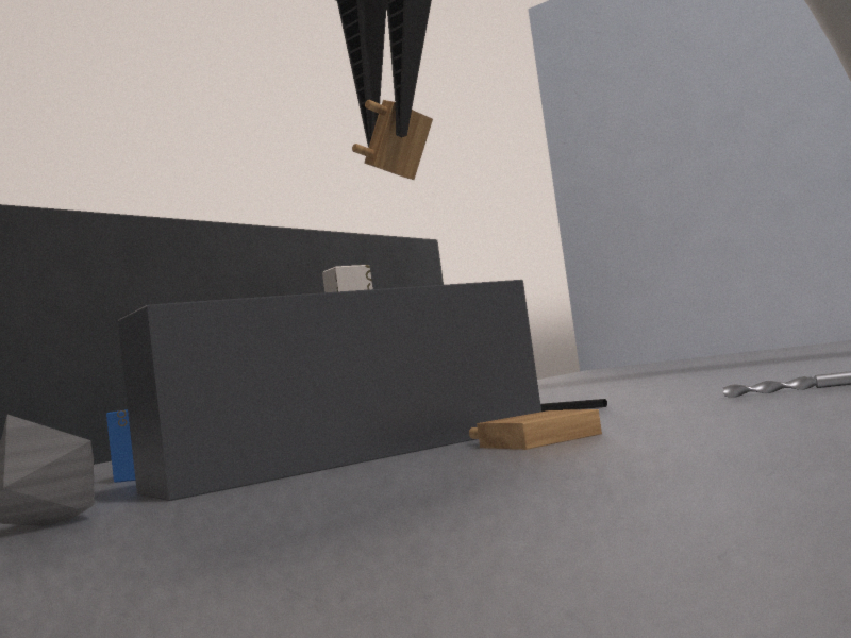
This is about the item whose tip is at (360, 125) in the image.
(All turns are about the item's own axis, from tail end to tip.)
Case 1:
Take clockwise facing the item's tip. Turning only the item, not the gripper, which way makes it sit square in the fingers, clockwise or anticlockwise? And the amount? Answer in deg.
25° anticlockwise
